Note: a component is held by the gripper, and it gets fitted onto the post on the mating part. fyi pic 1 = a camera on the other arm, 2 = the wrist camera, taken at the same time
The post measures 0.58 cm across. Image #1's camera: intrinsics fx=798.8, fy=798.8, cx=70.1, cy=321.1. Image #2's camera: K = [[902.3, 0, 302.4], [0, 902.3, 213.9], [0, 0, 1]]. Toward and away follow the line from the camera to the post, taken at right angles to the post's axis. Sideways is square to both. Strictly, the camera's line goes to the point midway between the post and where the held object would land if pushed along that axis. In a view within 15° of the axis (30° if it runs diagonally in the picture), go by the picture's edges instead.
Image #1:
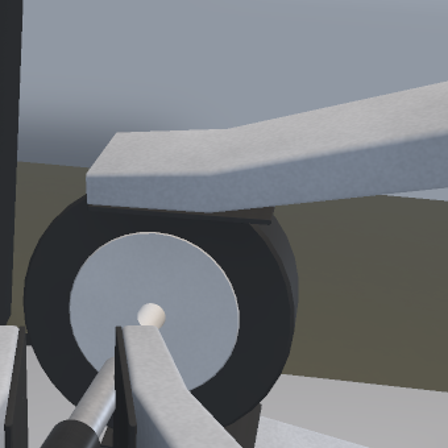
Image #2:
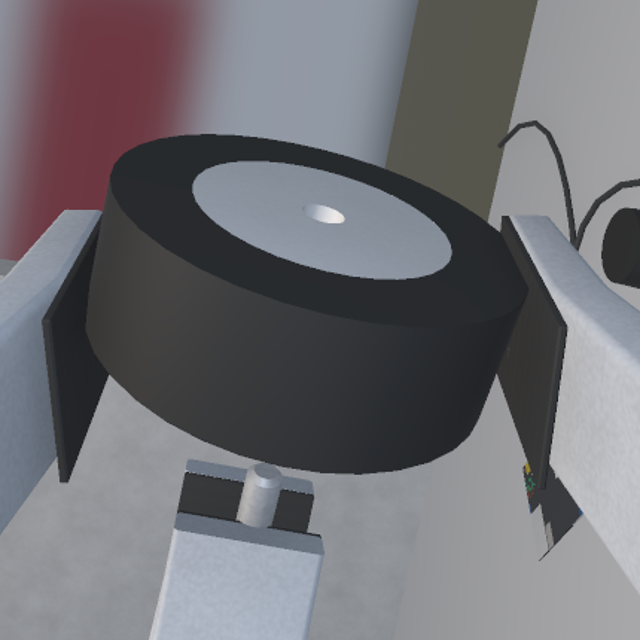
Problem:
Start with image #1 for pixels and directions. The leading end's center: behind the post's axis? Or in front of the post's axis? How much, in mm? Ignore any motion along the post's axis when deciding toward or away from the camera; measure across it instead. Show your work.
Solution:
Image #1: leading end at (151, 316), post at (119, 368)
Image #2: leading end at (286, 343), post at (266, 470)
Let g be the gap along the axis, d the offset away from image #1's camera, and s the offset to the right in image #1
s ≈ 0.2 mm
In image #1 it looks 12.9 mm out along the axis: 0.48 g - 0.88 d = 12.9
In image #2 it looks 18.0 mm out along the axis: 0.79 g + 0.32 d - 0.51 s = 18.0
Solving: g = 23.6 mm, d = -1.8 mm
Answer: In front, 1.8 mm
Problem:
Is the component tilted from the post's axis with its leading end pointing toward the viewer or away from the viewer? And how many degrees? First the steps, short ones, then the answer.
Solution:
Leading end at (151, 316)
20 mm back along its center line: (168, 290)
If it were straight, that would be at (169, 286)
The difference has a component of 2.8 px away from the viewer
At about 3.99 px/mm, that's 2.8 / 3.99 = 0.7 mm
Its tail end leans asin(0.7 / 20) = 2° that way, so its leading end points toward the viewer
Answer: Toward, 2 deg
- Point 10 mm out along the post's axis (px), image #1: (131, 348)
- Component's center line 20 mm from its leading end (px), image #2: (321, 221)
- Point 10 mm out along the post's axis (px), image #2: (278, 418)
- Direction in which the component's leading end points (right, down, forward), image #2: [-0.25, 0.90, 0.36]
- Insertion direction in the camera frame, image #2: [-0.21, 0.91, 0.37]
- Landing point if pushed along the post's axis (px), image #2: (255, 473)
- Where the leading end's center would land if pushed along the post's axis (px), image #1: (124, 361)
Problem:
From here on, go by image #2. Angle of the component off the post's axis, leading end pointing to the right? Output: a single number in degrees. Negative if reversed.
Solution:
-2
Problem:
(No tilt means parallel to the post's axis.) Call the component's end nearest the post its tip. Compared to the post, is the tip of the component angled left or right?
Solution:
Left.
